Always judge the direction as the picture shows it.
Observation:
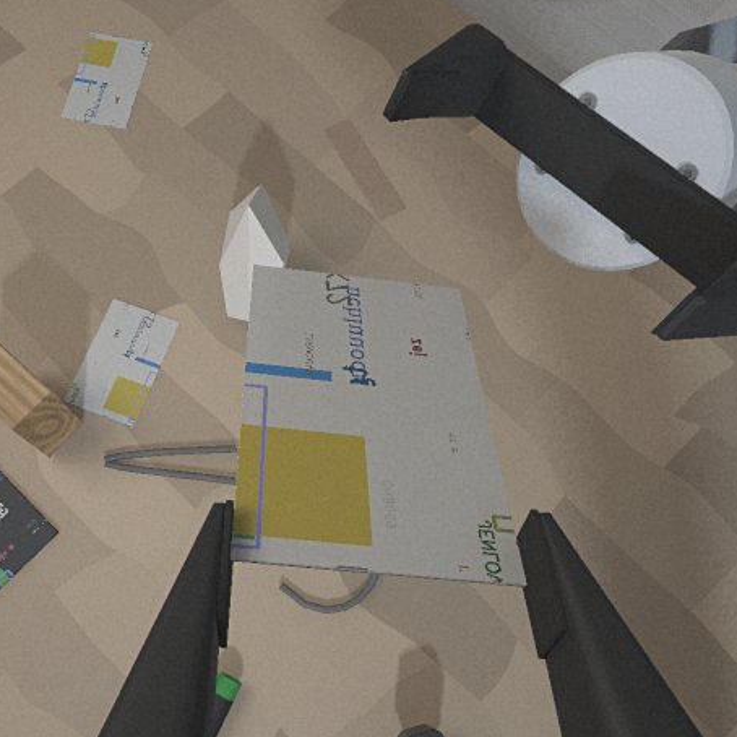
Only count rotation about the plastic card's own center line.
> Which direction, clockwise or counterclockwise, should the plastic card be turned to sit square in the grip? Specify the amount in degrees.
counterclockwise, 7 degrees
